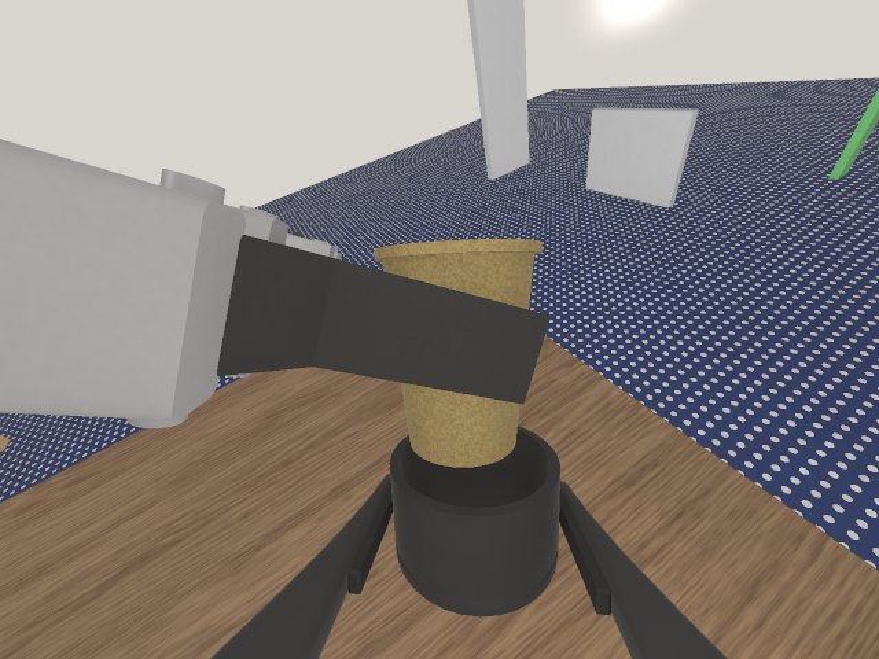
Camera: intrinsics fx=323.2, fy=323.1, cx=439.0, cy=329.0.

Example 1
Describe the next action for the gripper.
It's lined up and straight, so slide it straight in.
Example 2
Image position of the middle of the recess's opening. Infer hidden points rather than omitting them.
(472, 454)
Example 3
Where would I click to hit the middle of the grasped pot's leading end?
(462, 436)
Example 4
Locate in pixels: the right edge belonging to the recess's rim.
(547, 455)
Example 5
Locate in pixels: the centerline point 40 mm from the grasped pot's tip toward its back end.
(457, 266)
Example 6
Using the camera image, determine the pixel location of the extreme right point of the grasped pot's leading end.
(515, 436)
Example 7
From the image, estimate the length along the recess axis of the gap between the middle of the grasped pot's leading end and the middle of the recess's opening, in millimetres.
5.1 mm
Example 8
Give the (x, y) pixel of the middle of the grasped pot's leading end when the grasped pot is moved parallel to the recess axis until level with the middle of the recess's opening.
(463, 456)
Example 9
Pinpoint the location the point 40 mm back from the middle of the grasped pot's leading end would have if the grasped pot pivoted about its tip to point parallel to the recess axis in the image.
(457, 266)
